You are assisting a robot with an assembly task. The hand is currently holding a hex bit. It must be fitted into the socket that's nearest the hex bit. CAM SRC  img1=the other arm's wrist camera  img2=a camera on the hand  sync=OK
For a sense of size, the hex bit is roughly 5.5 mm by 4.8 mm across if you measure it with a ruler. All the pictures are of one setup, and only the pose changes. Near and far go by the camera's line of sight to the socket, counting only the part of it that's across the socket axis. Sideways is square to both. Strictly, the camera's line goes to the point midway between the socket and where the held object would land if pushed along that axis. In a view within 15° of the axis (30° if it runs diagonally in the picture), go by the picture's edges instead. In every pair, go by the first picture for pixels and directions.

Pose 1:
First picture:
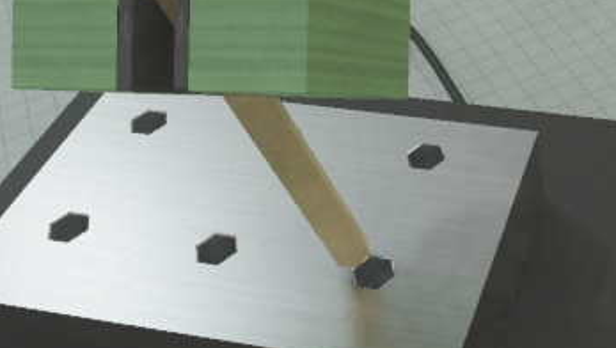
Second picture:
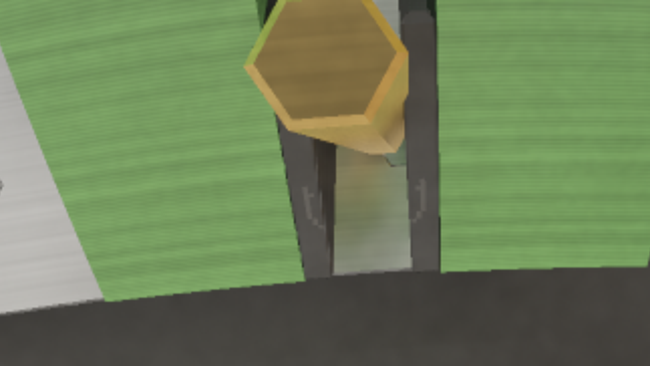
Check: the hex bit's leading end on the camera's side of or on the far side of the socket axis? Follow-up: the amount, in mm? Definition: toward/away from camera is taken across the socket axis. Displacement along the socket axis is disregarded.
Far side, 2 mm

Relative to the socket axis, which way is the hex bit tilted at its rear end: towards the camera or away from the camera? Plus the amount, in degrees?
Towards, 2 deg

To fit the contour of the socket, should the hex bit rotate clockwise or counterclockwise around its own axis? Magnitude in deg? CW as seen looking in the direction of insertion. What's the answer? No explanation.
0 deg

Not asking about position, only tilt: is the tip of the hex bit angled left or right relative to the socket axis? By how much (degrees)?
Right, 10 deg
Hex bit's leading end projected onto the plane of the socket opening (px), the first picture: (357, 265)
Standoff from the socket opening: 3 mm

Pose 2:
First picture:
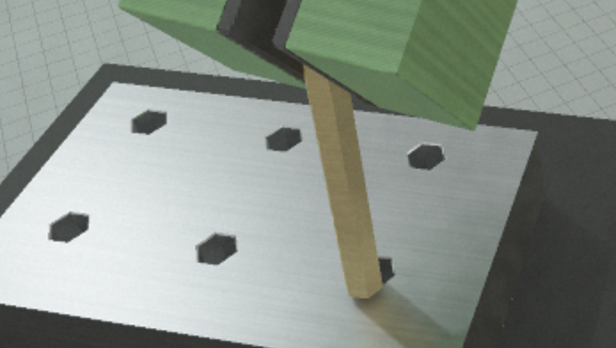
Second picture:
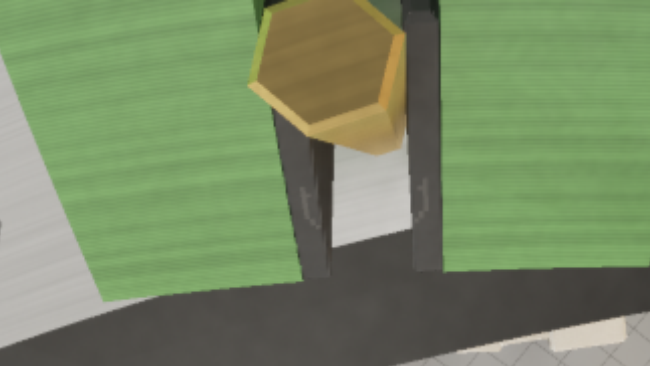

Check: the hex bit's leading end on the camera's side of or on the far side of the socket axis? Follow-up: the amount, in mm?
Camera's side, 3 mm

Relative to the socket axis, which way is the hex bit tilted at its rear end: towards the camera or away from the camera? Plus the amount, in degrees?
Away, 5 deg

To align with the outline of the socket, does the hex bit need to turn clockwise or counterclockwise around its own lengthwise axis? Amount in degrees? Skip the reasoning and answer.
Clockwise, 4 deg

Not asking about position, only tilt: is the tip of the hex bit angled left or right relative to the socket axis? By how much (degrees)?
Left, 5 deg
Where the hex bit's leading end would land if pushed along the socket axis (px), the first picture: (364, 288)
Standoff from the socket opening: 0 mm

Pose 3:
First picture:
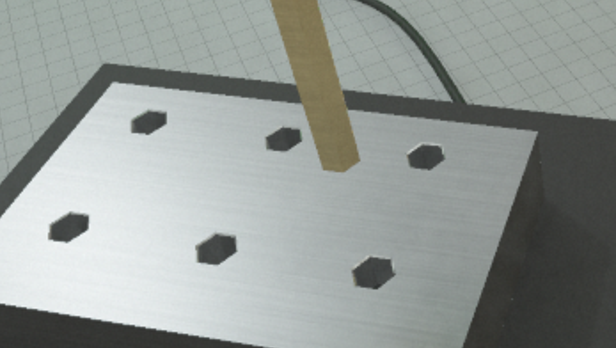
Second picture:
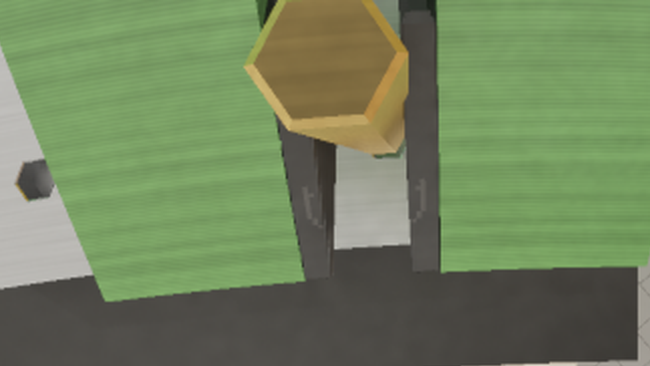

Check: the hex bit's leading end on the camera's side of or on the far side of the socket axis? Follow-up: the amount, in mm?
0 mm

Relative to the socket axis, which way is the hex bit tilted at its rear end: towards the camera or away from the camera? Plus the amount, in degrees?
0 deg

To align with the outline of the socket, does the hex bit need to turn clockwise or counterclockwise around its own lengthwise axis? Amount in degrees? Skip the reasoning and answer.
0 deg

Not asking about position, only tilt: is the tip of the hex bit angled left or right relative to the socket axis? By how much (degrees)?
0 deg
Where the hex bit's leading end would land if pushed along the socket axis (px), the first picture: (373, 271)
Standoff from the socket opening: 23 mm

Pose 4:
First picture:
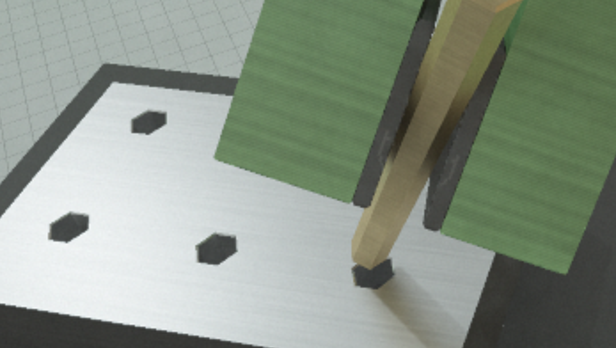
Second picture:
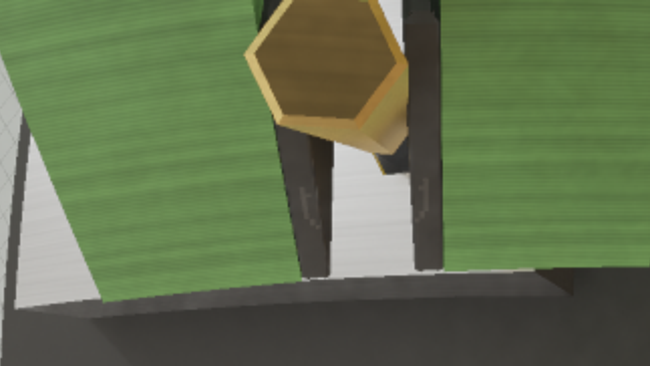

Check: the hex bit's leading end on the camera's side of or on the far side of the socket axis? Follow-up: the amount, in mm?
Far side, 1 mm

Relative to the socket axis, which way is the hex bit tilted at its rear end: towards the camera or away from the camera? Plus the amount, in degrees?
Towards, 28 deg

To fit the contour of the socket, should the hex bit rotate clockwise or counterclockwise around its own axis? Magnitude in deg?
Counterclockwise, 7 deg

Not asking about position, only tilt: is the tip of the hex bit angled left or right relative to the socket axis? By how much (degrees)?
Left, 11 deg
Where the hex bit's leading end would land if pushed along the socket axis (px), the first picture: (372, 264)
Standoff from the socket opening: 3 mm
